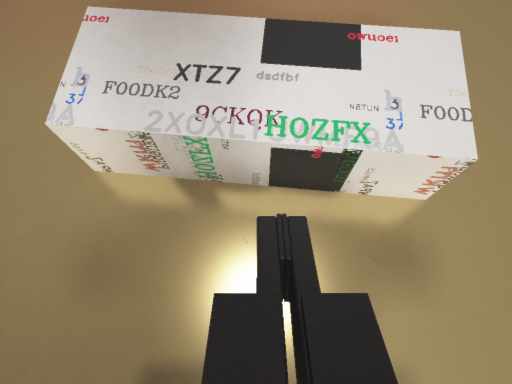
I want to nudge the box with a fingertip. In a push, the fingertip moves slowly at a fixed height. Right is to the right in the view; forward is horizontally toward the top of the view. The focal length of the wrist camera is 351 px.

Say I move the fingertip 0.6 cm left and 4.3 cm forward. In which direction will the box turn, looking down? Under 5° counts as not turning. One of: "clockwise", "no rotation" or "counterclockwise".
no rotation

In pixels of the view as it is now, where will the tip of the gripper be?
[264, 135]

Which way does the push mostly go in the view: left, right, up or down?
up

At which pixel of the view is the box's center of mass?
[262, 106]
